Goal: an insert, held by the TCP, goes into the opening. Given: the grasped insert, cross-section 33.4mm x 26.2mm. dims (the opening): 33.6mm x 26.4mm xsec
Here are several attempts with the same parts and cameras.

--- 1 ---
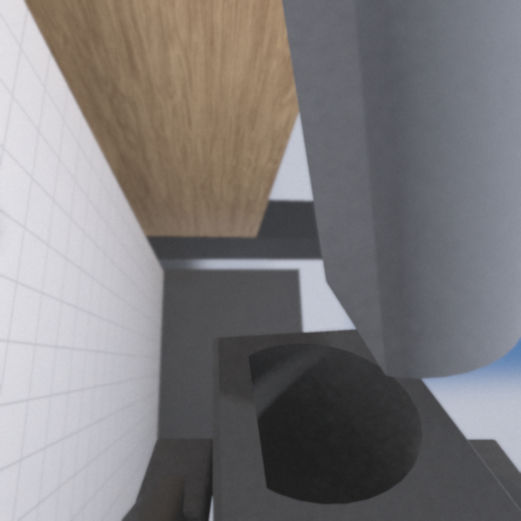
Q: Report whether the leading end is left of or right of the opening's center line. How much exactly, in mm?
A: right, 12 mm
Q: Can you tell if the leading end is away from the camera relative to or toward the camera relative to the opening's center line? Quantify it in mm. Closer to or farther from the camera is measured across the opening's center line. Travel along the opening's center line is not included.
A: away, 12 mm
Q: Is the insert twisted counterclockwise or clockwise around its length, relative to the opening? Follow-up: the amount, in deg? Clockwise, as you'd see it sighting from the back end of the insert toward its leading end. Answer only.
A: counterclockwise, 1.1°
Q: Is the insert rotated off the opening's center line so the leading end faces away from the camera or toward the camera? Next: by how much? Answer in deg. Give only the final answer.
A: away, 7.4°
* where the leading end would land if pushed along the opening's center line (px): [391, 373]
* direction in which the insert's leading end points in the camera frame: [0.21, 0.88, 0.43]

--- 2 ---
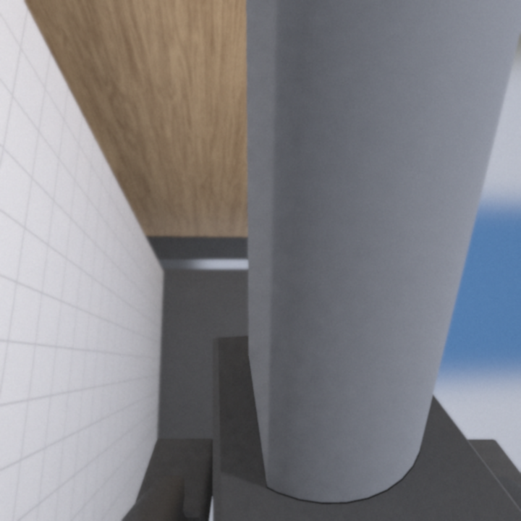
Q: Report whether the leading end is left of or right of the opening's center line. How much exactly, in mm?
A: 0 mm
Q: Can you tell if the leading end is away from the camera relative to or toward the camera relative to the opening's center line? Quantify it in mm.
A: 0 mm
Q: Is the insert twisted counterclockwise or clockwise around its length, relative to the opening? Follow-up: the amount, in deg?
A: 0.0°
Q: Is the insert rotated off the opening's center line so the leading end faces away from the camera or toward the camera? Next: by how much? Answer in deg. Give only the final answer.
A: away, 0.1°
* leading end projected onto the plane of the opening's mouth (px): [313, 403]
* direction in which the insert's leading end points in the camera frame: [0.00, 0.92, 0.39]

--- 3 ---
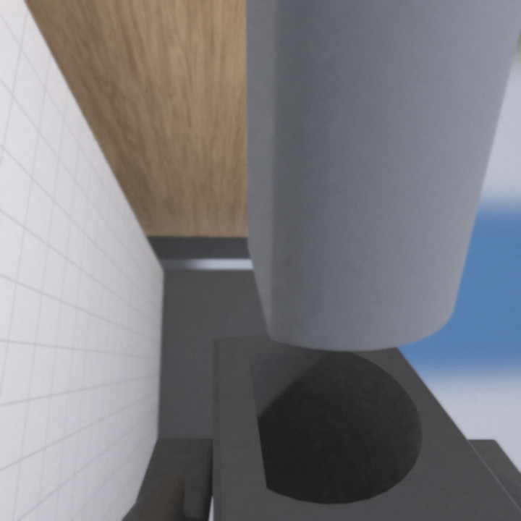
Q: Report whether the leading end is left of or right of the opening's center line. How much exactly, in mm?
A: 0 mm
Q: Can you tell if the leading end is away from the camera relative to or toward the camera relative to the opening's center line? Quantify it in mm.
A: 0 mm
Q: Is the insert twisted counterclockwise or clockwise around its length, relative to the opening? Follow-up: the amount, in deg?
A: 0.0°
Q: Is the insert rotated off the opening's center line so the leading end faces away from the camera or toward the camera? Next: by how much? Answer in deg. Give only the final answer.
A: 0.0°
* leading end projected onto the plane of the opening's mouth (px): [313, 403]
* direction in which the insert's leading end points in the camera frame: [0.00, 0.92, 0.39]

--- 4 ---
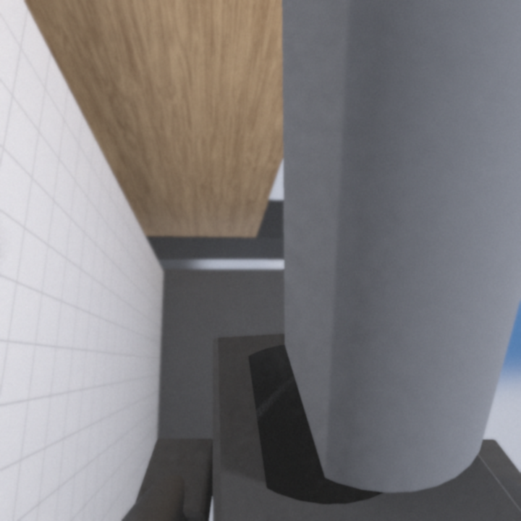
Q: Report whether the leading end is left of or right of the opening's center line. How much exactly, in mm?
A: right, 7 mm
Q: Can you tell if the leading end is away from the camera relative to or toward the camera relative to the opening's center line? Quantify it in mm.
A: 0 mm
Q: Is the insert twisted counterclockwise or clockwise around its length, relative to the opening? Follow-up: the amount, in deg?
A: 0.0°
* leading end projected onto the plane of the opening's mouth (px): [357, 413]
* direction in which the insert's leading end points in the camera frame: [0.03, 0.92, 0.38]

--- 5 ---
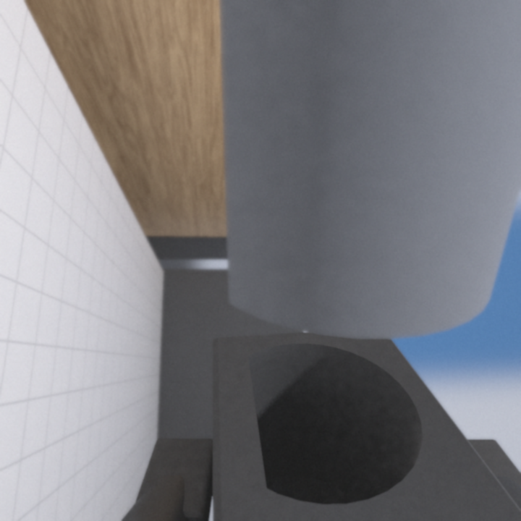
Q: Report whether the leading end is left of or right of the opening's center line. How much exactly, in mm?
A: right, 2 mm
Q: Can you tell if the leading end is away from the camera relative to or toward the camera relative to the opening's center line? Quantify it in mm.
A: toward, 4 mm
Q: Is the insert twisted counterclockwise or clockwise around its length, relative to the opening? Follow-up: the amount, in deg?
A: clockwise, 22.4°
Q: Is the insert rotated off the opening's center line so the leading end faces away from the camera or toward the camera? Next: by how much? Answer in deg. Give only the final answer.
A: 0.0°
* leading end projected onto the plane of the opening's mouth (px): [322, 425]
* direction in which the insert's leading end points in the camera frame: [0.00, 0.92, 0.39]

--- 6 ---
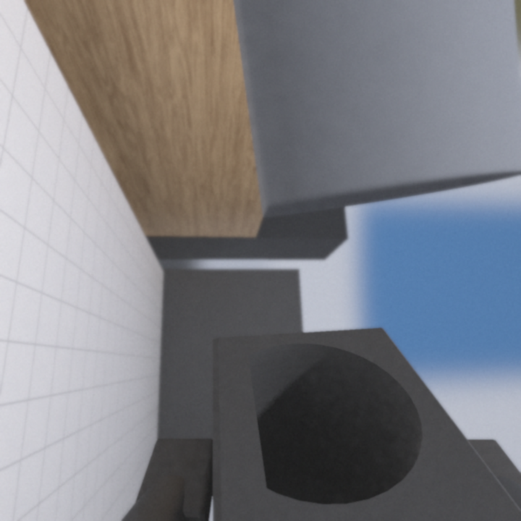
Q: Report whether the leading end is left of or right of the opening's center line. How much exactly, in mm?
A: right, 2 mm
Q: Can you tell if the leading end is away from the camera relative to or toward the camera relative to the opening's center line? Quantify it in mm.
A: toward, 6 mm
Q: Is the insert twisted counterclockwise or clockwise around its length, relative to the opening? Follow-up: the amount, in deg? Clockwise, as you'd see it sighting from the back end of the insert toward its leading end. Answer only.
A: clockwise, 5.2°
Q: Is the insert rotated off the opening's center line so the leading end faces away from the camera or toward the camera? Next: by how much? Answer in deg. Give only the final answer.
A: toward, 16.2°
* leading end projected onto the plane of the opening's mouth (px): [324, 432]
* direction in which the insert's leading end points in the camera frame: [0.14, 0.99, 0.08]

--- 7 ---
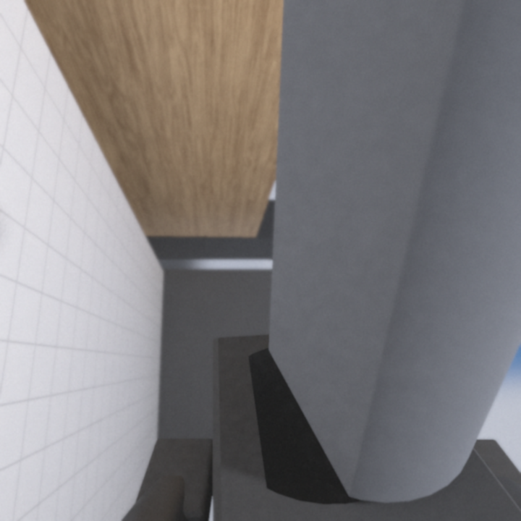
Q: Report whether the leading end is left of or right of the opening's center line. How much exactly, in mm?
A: right, 6 mm
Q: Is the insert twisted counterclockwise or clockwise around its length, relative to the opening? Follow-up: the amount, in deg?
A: counterclockwise, 13.1°
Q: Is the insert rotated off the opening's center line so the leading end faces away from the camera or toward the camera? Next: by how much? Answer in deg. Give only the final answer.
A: away, 4.9°
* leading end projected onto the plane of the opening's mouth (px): [352, 409]
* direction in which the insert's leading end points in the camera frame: [-0.02, 0.88, 0.47]

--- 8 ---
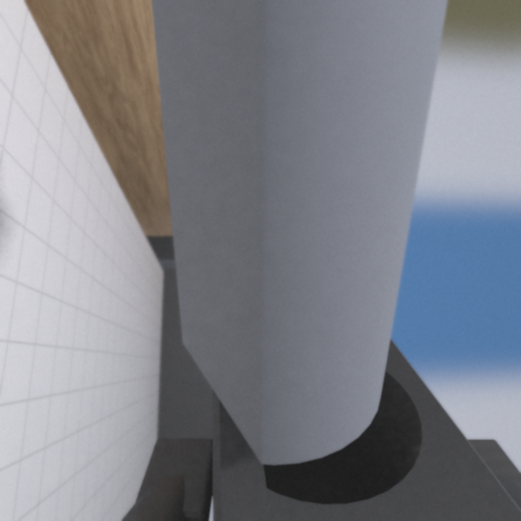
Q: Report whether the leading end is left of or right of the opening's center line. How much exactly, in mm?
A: left, 7 mm
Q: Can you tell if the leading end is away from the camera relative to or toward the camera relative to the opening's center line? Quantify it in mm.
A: toward, 1 mm
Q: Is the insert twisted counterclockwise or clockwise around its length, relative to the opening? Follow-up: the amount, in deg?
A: counterclockwise, 23.5°
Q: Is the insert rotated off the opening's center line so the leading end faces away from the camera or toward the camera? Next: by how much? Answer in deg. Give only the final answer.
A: 0.0°
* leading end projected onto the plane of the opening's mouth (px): [269, 405]
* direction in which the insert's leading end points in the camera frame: [0.00, 0.92, 0.39]
